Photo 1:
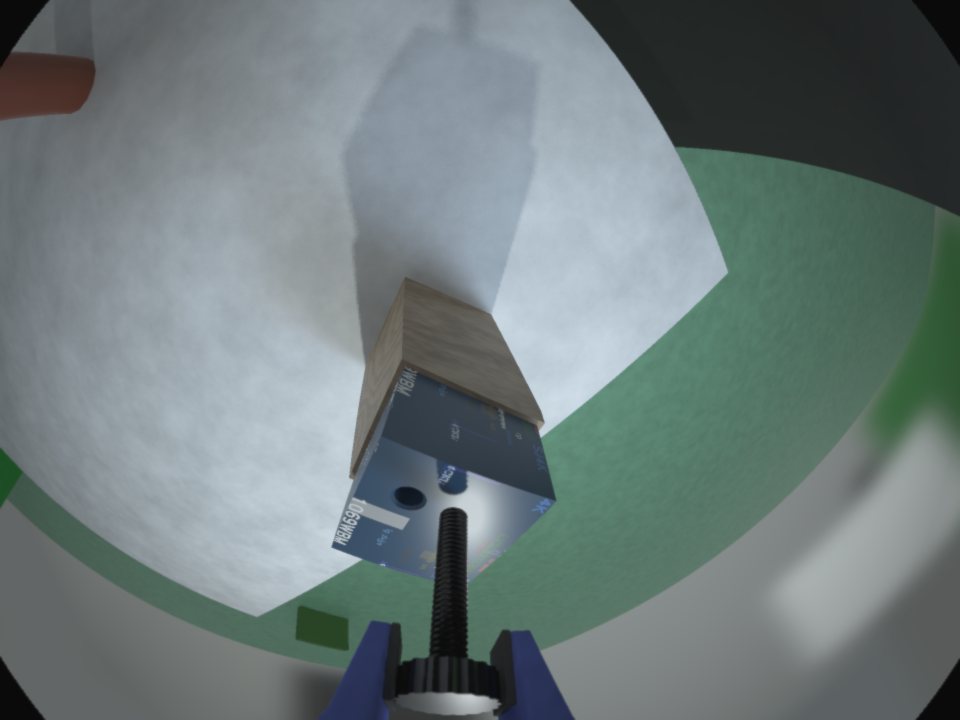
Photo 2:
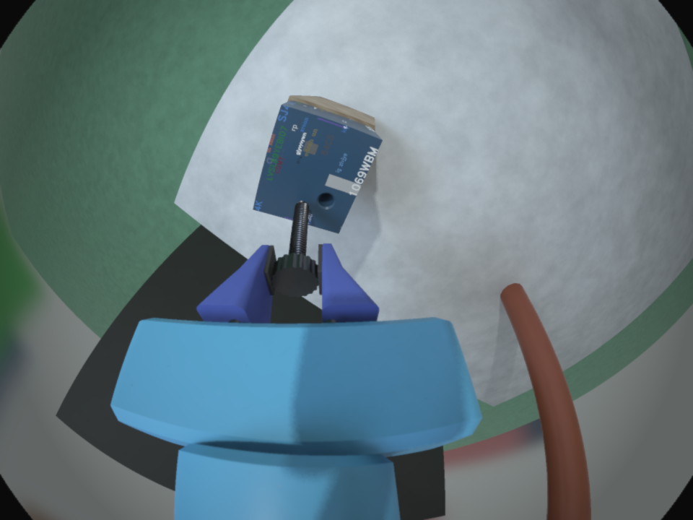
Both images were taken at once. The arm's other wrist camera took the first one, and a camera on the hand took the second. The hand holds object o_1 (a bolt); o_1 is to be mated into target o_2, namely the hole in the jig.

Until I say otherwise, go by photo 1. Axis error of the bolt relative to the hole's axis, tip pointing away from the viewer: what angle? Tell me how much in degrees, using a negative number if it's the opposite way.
+6
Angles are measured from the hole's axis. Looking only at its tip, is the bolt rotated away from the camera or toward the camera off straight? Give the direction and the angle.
Away from the camera, 6°
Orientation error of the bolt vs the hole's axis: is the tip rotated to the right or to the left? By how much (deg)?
Right, 1°
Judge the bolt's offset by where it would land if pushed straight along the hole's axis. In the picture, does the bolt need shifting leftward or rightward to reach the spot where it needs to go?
It needs shifting leftward.
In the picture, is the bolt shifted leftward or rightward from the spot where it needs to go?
It's shifted rightward.
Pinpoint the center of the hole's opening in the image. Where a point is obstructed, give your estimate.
(408, 498)
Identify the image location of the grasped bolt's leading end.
(453, 516)
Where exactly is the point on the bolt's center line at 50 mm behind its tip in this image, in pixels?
(448, 647)
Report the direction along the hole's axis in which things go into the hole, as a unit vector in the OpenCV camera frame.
[-0.02, -0.45, 0.89]
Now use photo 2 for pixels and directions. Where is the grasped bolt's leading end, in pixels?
(301, 206)
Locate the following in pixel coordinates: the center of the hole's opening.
(326, 200)
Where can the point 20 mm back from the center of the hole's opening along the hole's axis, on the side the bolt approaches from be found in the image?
(326, 214)
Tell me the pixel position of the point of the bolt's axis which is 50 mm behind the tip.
(296, 259)
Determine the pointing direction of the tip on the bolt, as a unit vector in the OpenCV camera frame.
[-0.08, -0.72, 0.69]
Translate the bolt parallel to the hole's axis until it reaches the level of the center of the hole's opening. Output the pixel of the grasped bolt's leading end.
(302, 202)
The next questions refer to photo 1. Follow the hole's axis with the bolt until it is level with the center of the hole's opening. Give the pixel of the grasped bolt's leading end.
(454, 502)
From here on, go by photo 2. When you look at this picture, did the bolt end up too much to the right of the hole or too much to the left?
left
